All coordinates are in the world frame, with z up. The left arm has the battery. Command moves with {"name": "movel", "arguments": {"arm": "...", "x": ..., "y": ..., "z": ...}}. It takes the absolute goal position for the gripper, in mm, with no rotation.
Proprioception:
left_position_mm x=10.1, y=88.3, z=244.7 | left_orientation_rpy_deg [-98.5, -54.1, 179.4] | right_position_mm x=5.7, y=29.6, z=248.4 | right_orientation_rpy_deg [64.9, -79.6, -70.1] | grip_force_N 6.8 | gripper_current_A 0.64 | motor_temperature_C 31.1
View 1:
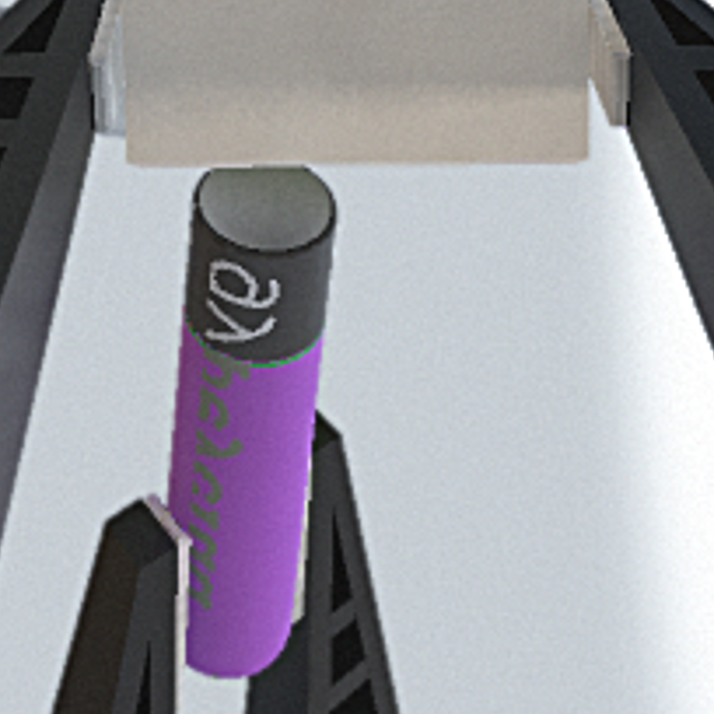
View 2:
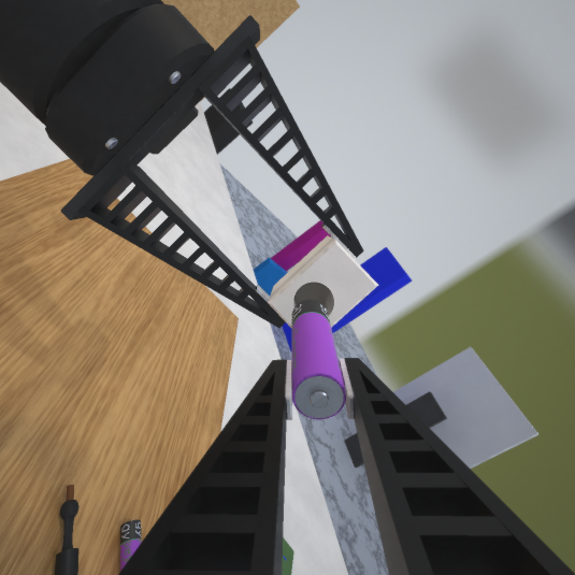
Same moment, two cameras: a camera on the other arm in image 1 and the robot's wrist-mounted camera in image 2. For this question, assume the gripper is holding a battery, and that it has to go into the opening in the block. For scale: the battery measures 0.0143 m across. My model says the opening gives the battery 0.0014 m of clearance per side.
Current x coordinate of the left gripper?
10.1 mm
